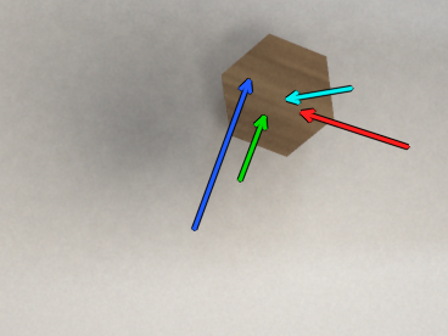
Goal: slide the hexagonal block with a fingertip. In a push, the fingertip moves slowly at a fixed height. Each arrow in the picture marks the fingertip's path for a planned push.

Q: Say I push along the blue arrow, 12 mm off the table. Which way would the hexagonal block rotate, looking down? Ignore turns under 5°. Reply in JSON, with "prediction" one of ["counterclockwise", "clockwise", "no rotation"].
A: {"prediction": "clockwise"}
